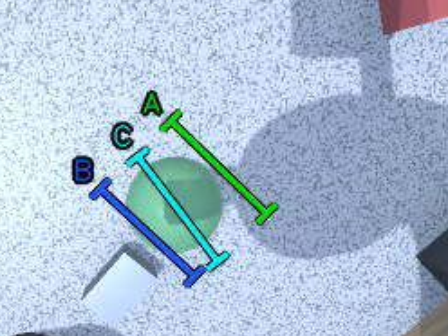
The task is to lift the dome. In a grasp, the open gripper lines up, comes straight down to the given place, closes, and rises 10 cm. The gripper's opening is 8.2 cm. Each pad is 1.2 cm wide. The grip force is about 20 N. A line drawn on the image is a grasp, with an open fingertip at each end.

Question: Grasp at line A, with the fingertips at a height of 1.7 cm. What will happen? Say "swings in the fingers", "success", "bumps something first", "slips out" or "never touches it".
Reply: never touches it
